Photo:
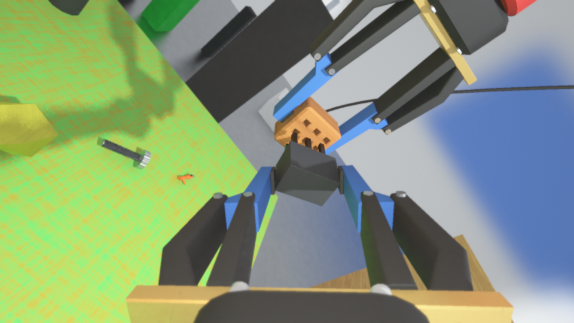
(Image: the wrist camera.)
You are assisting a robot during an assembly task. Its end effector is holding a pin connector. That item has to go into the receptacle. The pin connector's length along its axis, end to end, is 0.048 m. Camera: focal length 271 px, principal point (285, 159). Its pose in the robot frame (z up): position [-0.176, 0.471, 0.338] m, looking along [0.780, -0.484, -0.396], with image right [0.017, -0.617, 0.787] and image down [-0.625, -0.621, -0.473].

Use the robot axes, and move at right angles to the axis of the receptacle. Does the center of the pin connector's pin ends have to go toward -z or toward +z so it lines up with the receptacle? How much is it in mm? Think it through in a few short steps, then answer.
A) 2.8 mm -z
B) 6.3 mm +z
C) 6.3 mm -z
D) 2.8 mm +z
Move to the right ≈ 5.9 mm, along [0.00, -0.51, 0.86]
Move further from the camera ≈ -2.4 mm, along [0.00, -0.86, -0.51]
z: 5.9 × 0.86 + -2.4 × -0.51 = 6.3 mm
Final answer: B

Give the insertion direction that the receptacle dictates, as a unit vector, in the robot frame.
[1.00, 0.00, -0.01]

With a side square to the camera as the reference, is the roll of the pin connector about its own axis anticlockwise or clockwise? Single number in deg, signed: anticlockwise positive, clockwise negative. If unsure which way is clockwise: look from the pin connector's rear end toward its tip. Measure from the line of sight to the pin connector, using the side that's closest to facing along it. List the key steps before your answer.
Across its tip, its midline runs from (288, 139) to (319, 151)
Square to the camera, that would run from (287, 146) to (321, 144)
So it's rolled about 31° clockwise
Final answer: -31

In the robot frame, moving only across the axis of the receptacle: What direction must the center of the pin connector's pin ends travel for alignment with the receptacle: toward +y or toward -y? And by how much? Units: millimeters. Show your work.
Move to the right ≈ 5.9 mm, along [0.00, -0.51, 0.86]
Move further from the camera ≈ -2.4 mm, along [0.00, -0.86, -0.51]
y: 5.9 × -0.51 + -2.4 × -0.86 = -0.9 mm
Final answer: -y, 0.9 mm

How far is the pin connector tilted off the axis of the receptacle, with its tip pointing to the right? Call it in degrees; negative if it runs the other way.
0

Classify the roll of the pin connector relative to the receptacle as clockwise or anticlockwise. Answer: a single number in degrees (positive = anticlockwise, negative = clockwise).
19

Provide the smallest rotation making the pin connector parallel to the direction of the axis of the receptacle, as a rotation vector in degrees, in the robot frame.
[0, 0, 0]

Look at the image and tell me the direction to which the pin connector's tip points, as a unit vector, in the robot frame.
[1.00, 0.00, -0.01]

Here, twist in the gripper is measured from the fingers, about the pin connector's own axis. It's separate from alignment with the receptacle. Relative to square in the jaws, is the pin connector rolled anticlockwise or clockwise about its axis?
clockwise

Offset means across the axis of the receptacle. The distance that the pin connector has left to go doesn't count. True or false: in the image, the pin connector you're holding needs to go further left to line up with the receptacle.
False

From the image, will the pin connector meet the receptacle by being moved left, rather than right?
No

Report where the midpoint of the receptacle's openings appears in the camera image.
(310, 137)

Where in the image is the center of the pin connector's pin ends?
(304, 145)

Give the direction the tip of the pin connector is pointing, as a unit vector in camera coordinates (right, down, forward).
[0.01, -0.62, 0.78]

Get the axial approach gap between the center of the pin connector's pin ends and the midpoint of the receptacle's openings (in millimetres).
7.4 mm

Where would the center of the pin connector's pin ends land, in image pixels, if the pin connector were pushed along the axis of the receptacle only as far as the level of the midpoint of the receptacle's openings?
(303, 140)

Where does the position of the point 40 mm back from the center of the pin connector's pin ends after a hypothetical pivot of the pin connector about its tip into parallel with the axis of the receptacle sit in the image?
(306, 178)
